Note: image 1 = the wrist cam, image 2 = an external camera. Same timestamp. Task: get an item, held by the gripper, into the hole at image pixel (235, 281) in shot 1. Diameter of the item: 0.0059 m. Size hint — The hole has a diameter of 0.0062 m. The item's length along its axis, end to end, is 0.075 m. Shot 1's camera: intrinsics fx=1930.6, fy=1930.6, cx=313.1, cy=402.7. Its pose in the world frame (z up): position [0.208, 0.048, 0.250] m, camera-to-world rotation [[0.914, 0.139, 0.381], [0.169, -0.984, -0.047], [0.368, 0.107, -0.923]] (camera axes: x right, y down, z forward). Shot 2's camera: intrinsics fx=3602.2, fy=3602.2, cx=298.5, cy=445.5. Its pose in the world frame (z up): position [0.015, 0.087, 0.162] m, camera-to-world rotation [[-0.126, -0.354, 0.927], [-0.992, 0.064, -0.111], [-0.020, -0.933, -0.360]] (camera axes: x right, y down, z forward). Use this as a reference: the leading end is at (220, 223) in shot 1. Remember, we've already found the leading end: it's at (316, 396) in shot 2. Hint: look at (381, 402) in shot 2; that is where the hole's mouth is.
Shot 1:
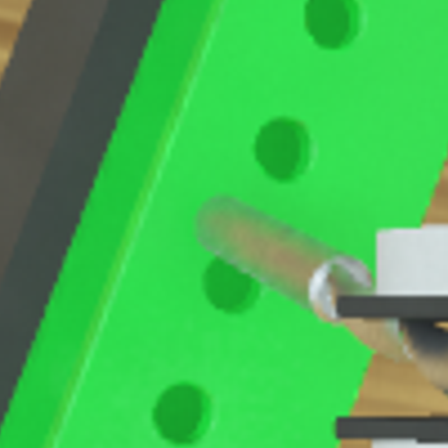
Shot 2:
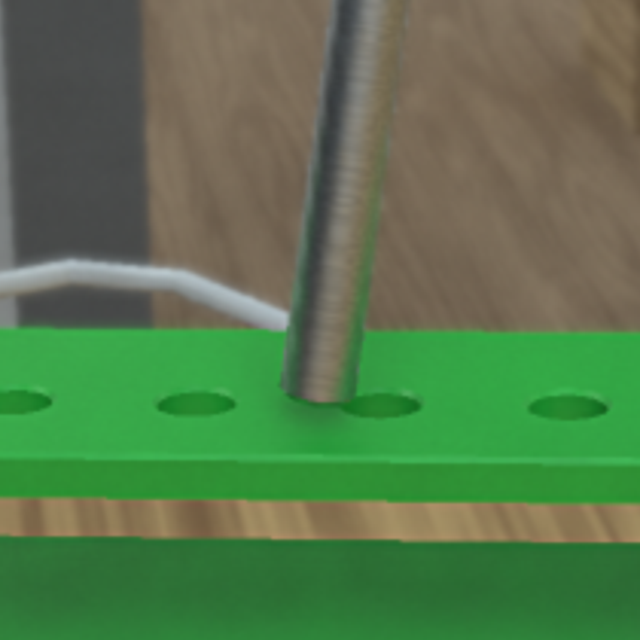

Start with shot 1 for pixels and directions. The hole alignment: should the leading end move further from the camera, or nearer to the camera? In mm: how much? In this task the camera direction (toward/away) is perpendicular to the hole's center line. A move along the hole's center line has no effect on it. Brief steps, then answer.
Shot 1: leading end at (220, 223), hole at (235, 281)
Shot 2: leading end at (316, 396), hole at (381, 402)
Let g be the gap along the axis, d the offset away from shot 1's camera, and s the offset downward in shot 1
s ≈ -5.7 mm
In shot 1 it looks -2.4 mm out along the axis: 0.33 g + 0.94 d + 0.04 s = -2.4
In shot 2 it looks 0.5 mm out along the axis: 0.94 g + 0.34 d + 0.07 s = 0.5
Solving: g = 2.1 mm, d = -3.0 mm
So: 3.0 mm further
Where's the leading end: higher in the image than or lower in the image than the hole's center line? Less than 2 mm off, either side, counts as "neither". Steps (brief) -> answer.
Leading end at (220, 223), hole at (235, 281)
Gap along the axis ≈ 2.1 mm
Pushed straight in, it lands at (213, 222)
Its miss has a component of 56.3 px toward the top of the picture
Scale that way ≈ 9.92 px/mm
Offset = 56.3 / 9.92 = 5.7 mm
So: Higher
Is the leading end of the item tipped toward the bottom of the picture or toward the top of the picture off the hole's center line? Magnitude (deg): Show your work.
Leading end at (220, 223)
50 mm back along its center line: (423, 336)
If it were straight, that would be at (433, 237)
The difference has a component of 99.5 px toward the bottom of the picture
At about 13.17 px/mm, that's 99.5 / 13.17 = 7.6 mm
Its tail end leans asin(7.6 / 50) = 9° that way, so its leading end points toward the top of the picture
So: 9° up
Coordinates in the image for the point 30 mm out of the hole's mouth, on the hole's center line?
(349, 298)
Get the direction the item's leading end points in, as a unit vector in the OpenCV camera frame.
[-0.35, -0.26, 0.90]
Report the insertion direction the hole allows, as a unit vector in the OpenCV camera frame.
[-0.37, -0.11, 0.92]
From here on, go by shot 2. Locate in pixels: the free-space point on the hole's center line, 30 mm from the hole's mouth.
(376, 24)
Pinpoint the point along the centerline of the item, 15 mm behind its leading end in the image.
(342, 208)
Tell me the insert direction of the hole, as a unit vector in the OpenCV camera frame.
[0.02, 0.93, 0.36]
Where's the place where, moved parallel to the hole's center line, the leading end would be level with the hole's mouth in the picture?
(317, 422)
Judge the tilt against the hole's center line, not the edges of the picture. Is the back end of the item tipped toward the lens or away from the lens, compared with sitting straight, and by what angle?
Away from the lens, 2°
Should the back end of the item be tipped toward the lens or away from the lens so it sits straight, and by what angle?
Toward the lens, 2°
